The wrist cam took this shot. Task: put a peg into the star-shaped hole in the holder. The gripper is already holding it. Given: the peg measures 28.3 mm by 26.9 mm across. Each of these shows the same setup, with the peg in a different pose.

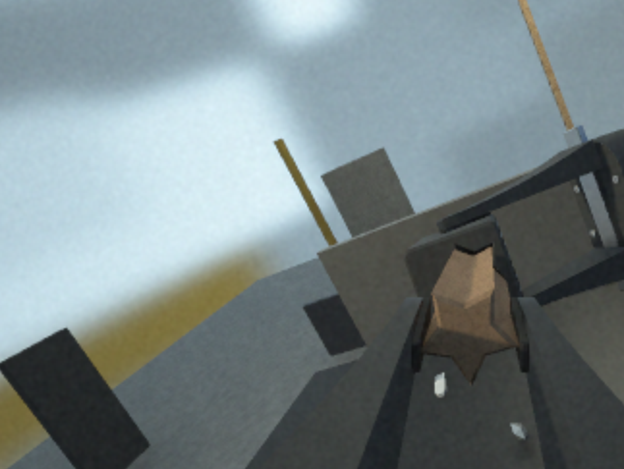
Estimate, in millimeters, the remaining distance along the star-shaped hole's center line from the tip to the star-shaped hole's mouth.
Hard to tell when looking along the axis: roughly 3 to 25 mm. A side view would settle it.

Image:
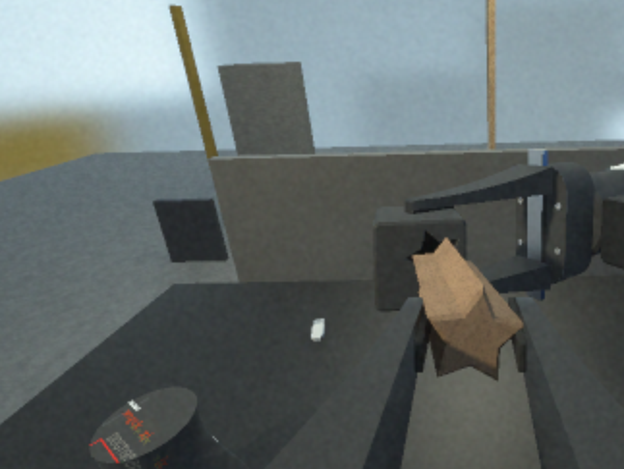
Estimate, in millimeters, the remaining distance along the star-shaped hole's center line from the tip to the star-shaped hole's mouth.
Hard to tell from this far: roughly 22 to 45 mm. A closer look would help.

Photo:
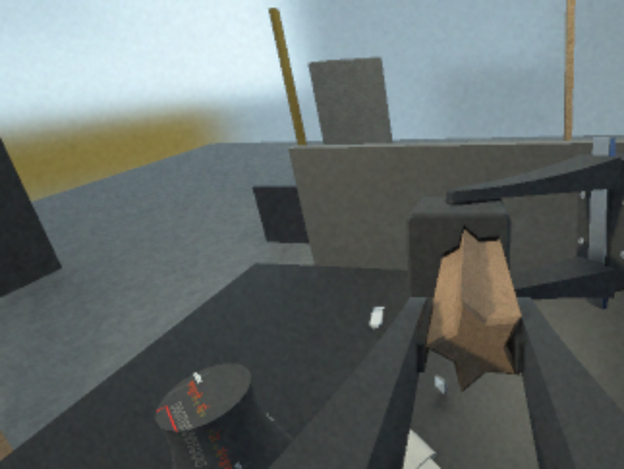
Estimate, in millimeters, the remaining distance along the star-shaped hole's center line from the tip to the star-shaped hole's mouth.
Hard to tell from this far: roughly 0 to 20 mm. A closer look would help.
